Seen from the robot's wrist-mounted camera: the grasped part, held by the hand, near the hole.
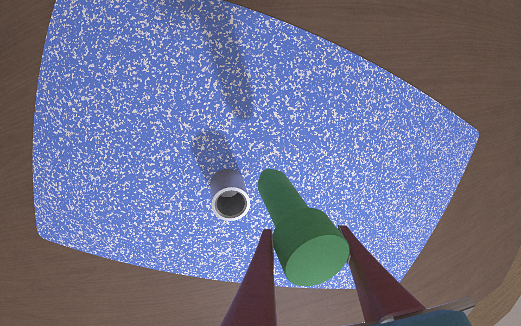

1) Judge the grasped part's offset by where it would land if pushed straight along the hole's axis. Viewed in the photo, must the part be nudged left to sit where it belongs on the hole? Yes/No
Yes
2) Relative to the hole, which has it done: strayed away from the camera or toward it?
toward
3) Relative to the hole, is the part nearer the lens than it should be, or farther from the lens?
Nearer
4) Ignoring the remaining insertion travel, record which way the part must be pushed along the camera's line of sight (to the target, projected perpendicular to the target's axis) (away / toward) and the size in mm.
Away, 14.6 mm
